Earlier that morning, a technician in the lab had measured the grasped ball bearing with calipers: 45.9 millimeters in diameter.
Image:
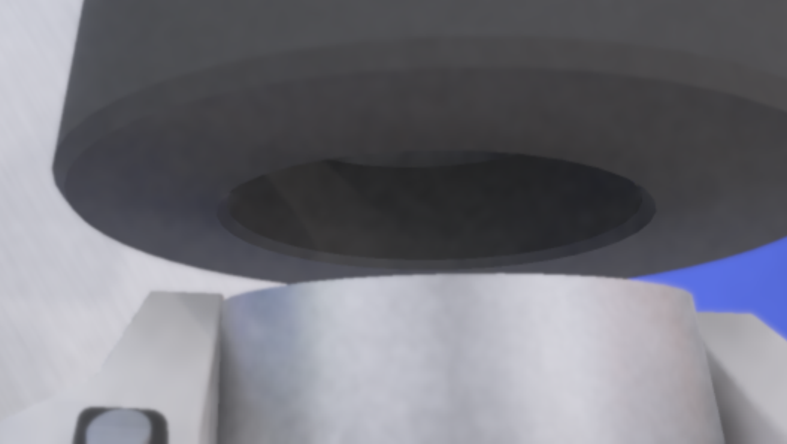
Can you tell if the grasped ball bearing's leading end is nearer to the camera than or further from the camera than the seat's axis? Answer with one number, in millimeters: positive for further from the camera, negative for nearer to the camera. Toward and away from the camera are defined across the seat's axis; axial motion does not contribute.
-5.3
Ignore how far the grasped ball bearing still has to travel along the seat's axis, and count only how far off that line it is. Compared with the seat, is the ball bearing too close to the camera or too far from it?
Too close
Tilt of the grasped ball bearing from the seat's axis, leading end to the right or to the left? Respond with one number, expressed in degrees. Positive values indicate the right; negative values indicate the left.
-1
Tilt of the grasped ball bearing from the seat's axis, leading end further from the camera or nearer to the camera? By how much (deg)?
nearer, 4 deg
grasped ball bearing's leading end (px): (443, 306)
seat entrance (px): (425, 224)
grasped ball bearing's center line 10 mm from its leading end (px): (452, 415)
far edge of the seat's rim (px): (429, 268)
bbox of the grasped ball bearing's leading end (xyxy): [222, 274, 691, 325]
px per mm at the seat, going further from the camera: 2.3
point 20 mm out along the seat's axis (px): (436, 416)
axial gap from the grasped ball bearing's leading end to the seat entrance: 10.0 mm
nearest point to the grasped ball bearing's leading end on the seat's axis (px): (430, 315)
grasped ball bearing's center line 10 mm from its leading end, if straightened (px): (450, 414)
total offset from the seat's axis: 5.5 mm
